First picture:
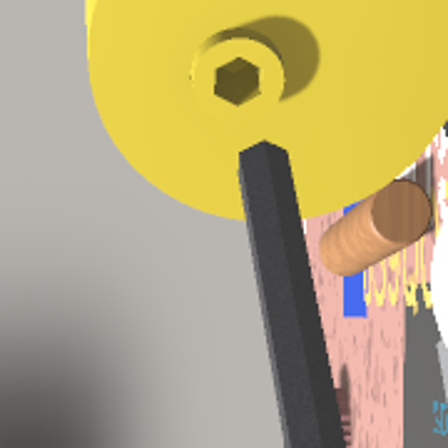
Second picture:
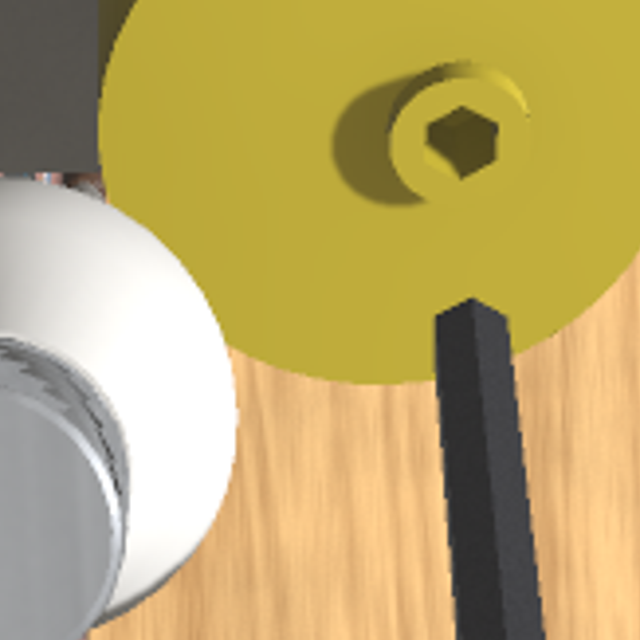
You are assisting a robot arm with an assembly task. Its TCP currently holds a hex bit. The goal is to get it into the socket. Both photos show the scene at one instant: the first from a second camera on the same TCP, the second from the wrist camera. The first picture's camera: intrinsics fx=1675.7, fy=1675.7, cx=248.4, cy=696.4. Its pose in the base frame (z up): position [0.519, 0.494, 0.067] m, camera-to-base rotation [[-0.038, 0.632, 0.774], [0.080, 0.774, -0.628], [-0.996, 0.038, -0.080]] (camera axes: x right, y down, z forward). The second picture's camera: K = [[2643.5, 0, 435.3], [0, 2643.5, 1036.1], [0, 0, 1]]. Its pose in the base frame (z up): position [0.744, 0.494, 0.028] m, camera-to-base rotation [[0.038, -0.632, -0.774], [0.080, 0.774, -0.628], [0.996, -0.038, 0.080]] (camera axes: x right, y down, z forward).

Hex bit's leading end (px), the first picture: (262, 160)
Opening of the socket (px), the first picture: (238, 81)
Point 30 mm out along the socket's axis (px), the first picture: (259, 231)
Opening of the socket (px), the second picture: (461, 143)
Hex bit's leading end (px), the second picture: (470, 332)
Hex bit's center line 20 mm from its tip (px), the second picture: (485, 485)
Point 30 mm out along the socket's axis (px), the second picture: (497, 380)
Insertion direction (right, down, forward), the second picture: [-0.08, -0.77, 0.63]
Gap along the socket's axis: 21 mm
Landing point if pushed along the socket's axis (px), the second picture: (446, 173)
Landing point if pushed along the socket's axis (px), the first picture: (247, 61)
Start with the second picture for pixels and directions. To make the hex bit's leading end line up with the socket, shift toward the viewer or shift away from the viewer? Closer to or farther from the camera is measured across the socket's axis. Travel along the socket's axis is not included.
Toward
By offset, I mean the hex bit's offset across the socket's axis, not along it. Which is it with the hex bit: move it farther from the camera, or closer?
Move it closer to the camera, 2 mm.
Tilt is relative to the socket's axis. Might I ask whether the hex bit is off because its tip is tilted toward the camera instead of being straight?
No
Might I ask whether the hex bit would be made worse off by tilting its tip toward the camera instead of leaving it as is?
No
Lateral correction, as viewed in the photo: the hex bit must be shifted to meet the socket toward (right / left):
Right
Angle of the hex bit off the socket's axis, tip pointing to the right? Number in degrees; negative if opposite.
1
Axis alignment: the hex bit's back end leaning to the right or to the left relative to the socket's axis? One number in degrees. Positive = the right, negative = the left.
-1
